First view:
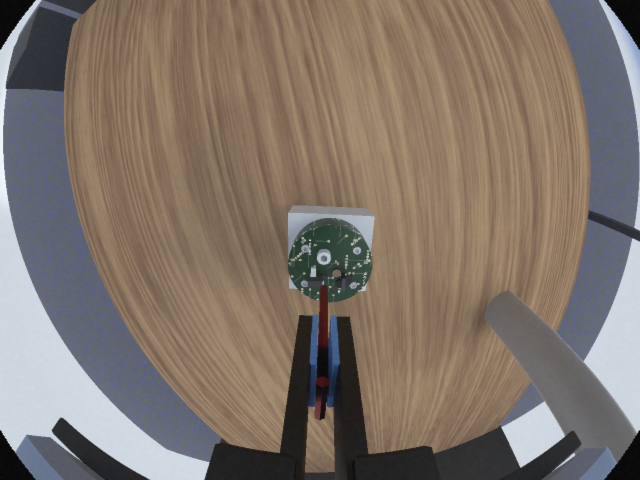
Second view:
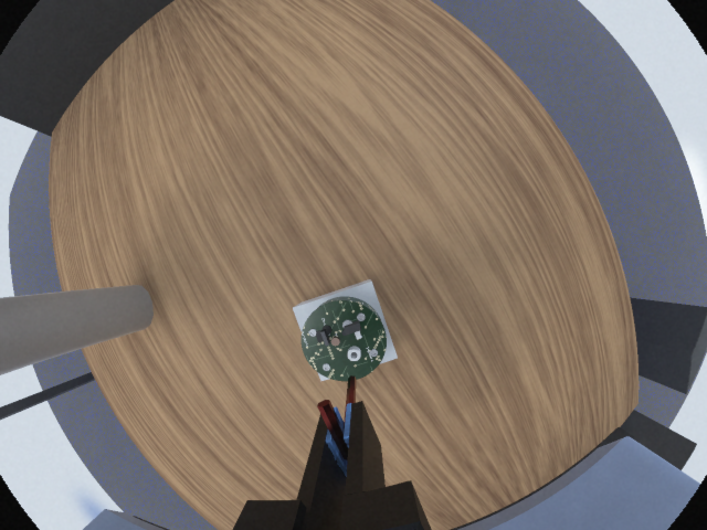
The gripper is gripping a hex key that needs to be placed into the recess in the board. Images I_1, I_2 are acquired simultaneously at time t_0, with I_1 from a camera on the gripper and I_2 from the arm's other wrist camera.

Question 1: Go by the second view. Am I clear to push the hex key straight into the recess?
Yes. It's lined up and straight, so push it straight in.
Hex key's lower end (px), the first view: (323, 287)
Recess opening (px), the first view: (324, 258)
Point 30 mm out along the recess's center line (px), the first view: (324, 281)
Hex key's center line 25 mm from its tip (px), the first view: (323, 318)
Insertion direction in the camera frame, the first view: [0.02, -0.33, 0.95]
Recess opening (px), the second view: (353, 355)
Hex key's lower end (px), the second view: (352, 378)
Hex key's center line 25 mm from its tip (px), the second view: (350, 402)
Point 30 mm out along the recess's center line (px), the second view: (352, 373)
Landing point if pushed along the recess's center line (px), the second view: (354, 355)
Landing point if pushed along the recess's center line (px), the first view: (323, 258)
